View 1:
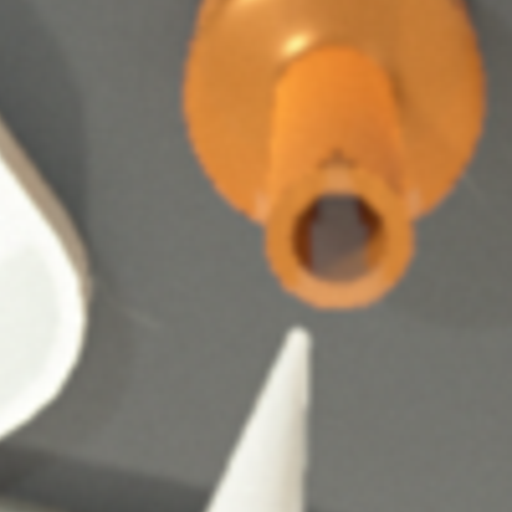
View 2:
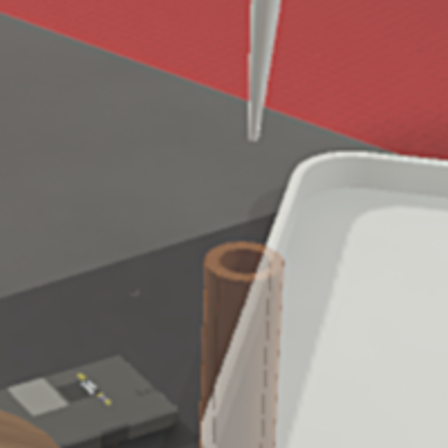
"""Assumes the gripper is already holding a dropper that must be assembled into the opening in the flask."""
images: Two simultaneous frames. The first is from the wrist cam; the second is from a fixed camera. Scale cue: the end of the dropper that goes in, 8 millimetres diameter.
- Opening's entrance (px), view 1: (339, 238)
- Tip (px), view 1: (299, 339)
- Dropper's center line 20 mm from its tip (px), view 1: (278, 427)
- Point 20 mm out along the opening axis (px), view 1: (341, 306)
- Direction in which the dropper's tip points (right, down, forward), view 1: [0.08, -0.37, 0.93]
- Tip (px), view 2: (252, 139)
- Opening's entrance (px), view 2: (244, 261)
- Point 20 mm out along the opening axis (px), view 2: (248, 157)
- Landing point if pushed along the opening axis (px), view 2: (248, 249)
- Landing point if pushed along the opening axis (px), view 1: (301, 263)

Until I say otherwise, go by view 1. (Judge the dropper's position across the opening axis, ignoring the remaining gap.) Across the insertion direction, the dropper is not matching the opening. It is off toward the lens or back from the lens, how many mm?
Back from the lens, 2 mm.

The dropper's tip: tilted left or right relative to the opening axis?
Right

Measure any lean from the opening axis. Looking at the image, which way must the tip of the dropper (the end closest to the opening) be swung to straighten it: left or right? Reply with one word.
left
